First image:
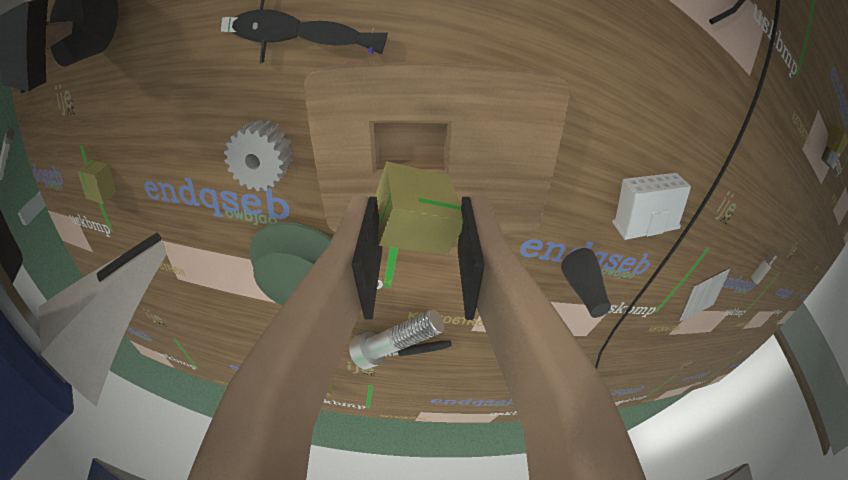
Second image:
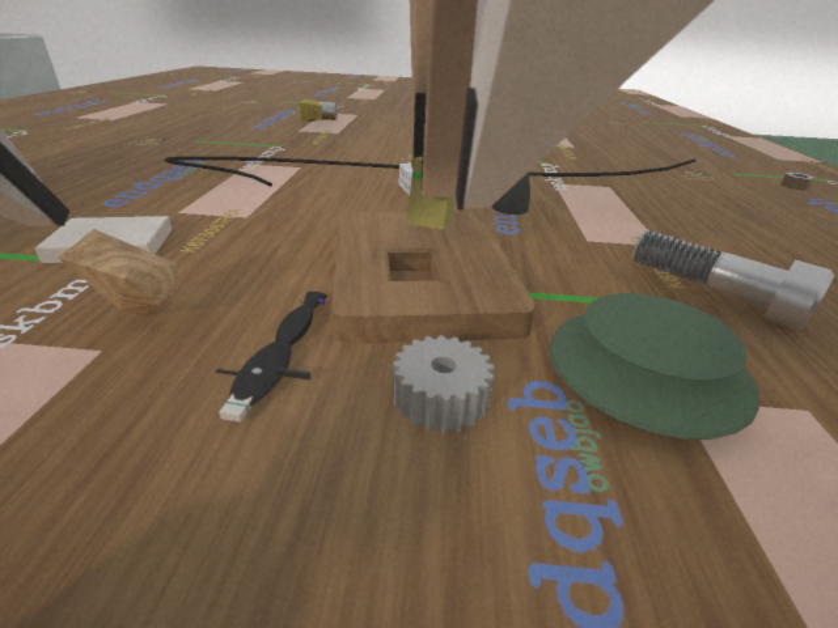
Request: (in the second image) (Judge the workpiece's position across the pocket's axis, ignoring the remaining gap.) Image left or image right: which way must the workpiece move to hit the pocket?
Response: Image left
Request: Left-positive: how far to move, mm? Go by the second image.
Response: 6.1 mm
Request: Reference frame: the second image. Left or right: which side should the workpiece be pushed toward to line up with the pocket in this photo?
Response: left
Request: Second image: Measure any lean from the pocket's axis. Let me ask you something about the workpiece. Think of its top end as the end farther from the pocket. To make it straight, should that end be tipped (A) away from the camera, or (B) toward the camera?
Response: B
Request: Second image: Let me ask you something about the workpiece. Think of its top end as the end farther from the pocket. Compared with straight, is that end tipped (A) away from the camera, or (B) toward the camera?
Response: A
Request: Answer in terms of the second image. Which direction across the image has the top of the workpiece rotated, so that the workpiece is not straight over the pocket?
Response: Right
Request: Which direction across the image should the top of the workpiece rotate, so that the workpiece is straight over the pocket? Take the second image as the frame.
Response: Left
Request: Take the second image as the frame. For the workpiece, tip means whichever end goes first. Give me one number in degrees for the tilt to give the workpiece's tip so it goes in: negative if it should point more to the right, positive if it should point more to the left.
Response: -4.2°
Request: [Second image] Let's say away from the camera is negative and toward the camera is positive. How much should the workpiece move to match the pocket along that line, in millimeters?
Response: +1.8 mm
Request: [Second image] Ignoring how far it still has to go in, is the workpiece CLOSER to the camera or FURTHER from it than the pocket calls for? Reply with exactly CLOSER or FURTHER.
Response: FURTHER
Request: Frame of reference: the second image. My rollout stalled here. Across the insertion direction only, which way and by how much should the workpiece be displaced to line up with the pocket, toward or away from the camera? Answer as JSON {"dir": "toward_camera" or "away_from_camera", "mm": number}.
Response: {"dir": "toward_camera", "mm": 1.8}
